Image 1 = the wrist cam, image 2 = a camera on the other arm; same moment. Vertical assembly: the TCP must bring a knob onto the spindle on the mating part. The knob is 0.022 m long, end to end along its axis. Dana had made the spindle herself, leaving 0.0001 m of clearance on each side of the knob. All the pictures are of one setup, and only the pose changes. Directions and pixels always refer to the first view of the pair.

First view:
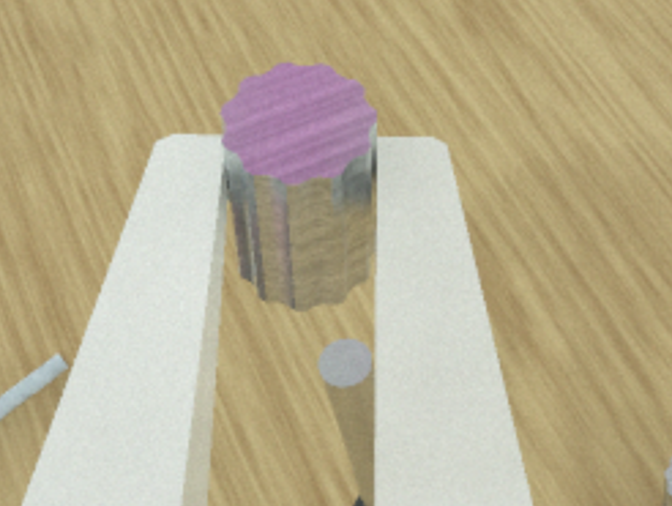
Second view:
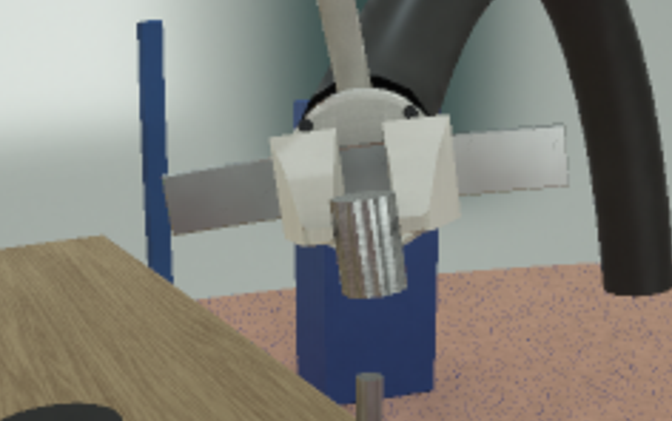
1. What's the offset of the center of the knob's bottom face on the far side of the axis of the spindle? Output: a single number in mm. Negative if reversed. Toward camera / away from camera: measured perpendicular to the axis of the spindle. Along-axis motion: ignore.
+1.9
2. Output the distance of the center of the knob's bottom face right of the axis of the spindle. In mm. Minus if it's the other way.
-0.6
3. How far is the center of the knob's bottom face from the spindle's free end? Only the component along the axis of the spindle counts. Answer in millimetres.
21.5 mm

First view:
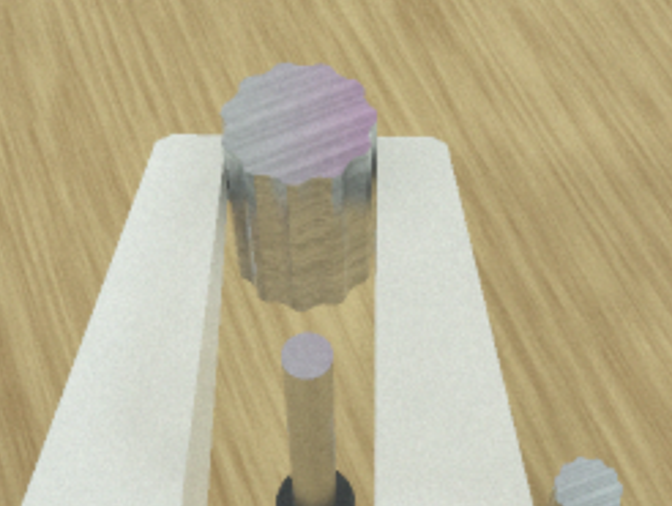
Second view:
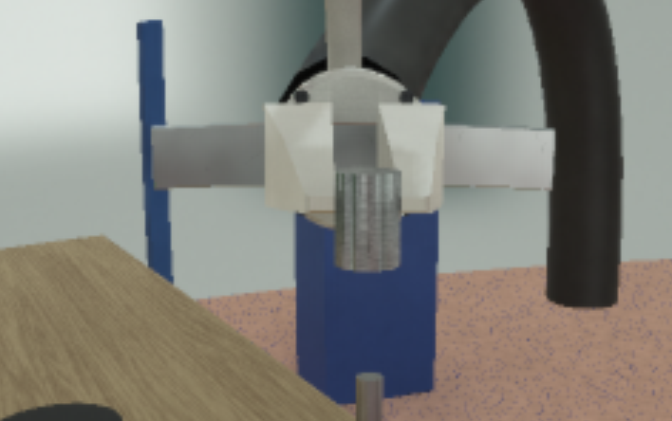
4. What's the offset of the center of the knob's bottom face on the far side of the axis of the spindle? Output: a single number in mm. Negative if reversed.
-2.0
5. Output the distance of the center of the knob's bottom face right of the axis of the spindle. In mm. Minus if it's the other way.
+0.5
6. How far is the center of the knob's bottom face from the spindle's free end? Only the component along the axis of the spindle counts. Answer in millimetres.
26.8 mm

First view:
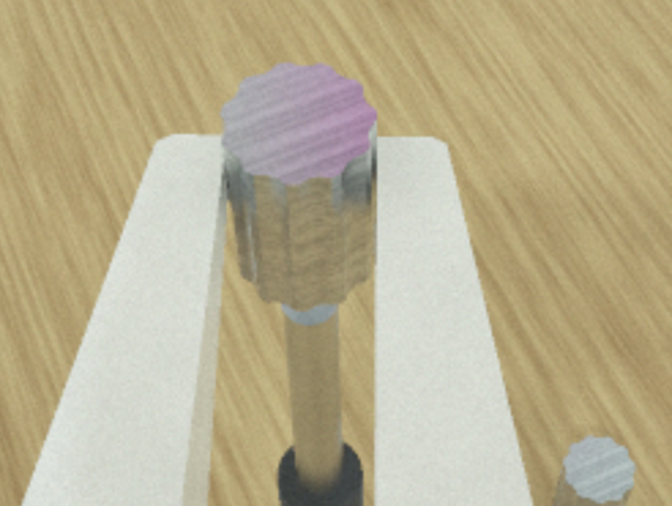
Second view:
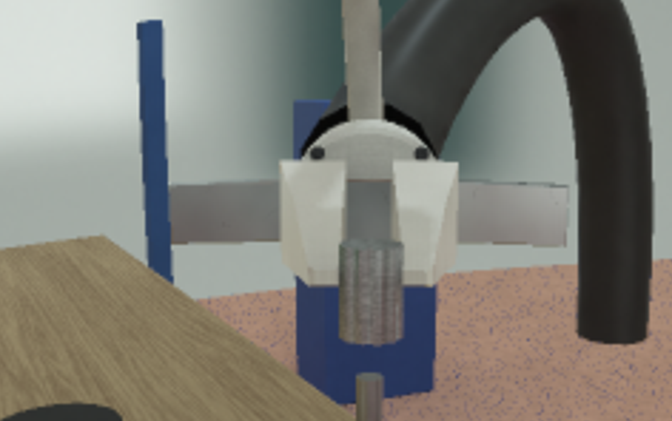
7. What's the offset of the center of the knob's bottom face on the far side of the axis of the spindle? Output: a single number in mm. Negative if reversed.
0.0
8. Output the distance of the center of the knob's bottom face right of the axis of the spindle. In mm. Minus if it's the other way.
-0.1
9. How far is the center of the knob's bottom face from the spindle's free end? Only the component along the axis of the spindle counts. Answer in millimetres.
10.0 mm

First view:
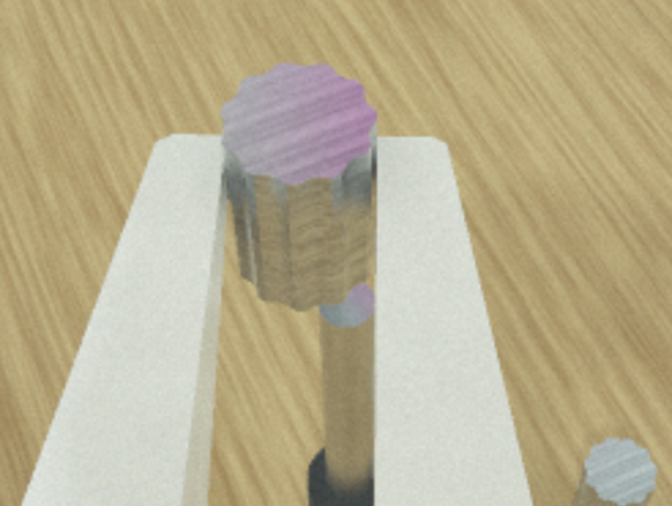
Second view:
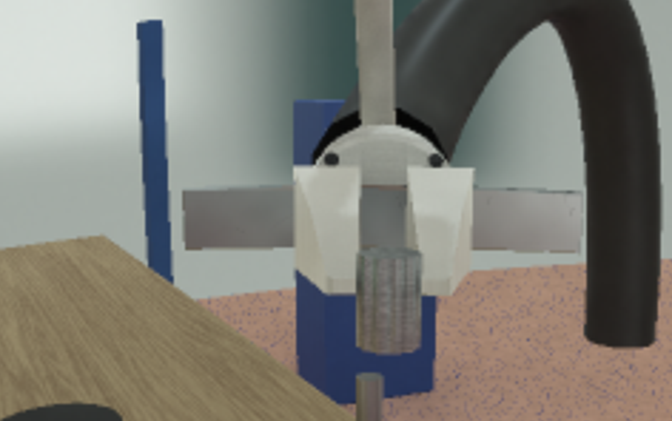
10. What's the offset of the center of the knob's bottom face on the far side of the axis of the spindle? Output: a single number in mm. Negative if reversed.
+1.5
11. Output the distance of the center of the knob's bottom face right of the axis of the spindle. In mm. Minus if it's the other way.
-4.2
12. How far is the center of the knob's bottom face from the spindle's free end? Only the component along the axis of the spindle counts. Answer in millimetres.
8.2 mm

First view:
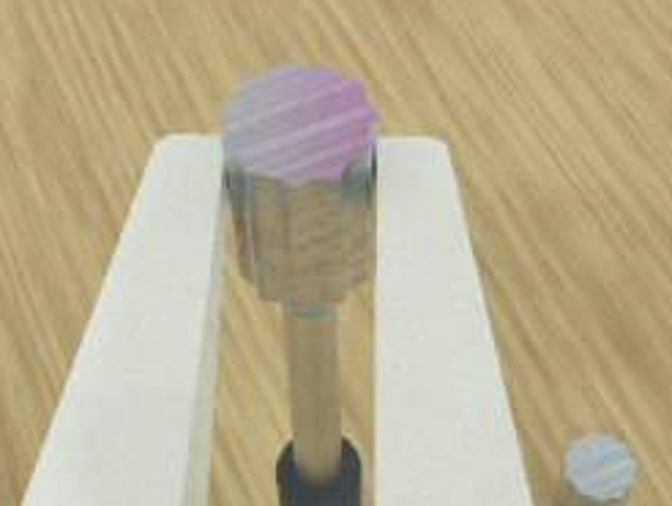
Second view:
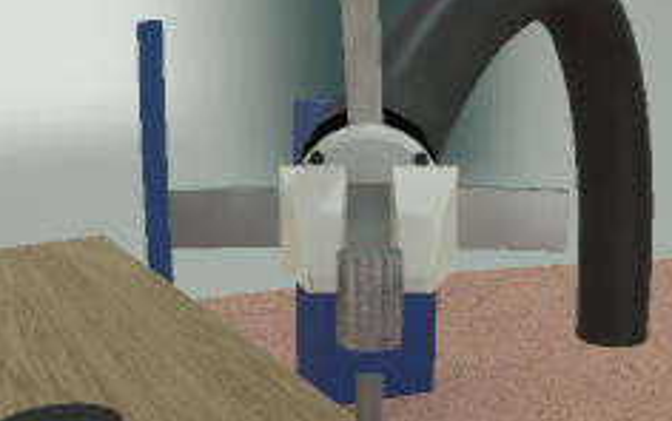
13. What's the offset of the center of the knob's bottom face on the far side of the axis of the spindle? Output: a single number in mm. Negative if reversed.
0.0
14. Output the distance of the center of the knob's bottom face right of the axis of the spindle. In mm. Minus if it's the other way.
0.0
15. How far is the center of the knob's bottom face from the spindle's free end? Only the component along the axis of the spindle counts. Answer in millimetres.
8.3 mm

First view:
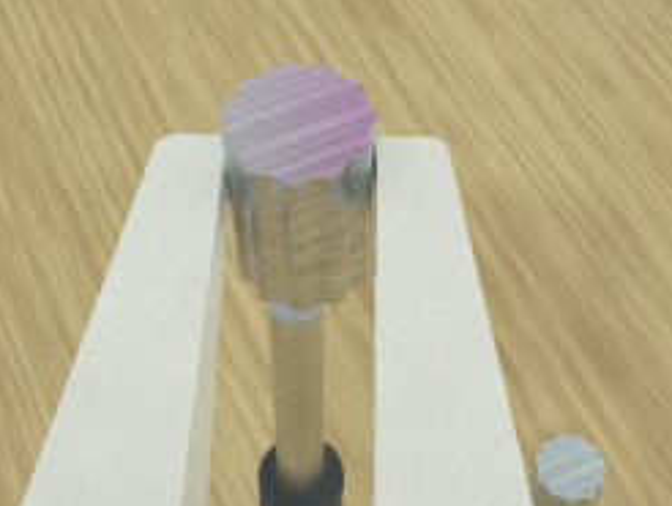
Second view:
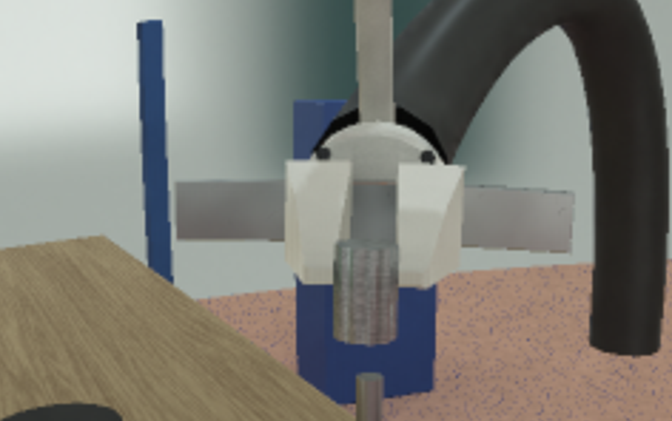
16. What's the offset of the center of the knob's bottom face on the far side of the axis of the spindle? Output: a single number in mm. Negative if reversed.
-0.3
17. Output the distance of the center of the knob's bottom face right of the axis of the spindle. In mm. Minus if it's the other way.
+1.3
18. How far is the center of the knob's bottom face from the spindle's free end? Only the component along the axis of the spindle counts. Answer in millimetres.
9.8 mm
